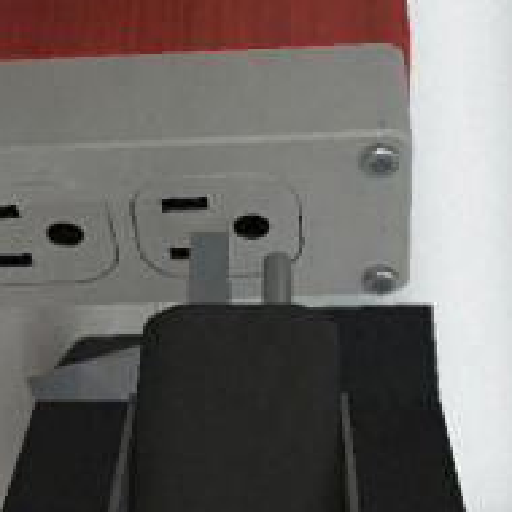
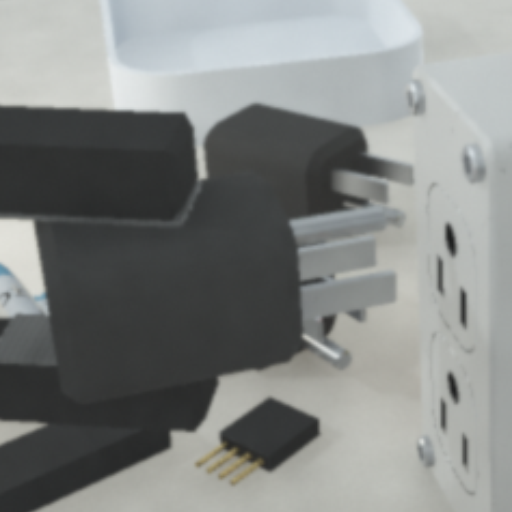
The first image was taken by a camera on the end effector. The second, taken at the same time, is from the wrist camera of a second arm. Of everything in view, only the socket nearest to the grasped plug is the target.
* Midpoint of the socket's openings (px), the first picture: (218, 228)
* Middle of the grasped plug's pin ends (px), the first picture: (242, 258)
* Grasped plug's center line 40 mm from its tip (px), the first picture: (238, 467)
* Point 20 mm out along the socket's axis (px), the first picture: (214, 318)
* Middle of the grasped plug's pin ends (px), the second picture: (385, 244)
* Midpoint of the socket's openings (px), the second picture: (451, 267)
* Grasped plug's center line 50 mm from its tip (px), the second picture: (109, 294)
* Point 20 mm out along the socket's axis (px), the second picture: (347, 287)
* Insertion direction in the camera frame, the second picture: [0.94, -0.16, 0.29]
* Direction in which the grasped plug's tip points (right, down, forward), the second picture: [0.94, -0.16, 0.29]
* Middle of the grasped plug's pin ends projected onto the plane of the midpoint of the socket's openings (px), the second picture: (442, 234)
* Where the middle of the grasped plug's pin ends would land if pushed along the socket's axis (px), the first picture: (243, 209)
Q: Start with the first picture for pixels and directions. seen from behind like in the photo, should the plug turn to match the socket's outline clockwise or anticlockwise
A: anticlockwise
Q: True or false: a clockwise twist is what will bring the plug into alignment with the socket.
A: False
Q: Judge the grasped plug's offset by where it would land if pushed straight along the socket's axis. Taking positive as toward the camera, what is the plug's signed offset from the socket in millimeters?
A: +5.0 mm
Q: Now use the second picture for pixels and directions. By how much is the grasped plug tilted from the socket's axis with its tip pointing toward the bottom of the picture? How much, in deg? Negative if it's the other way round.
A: 0.0
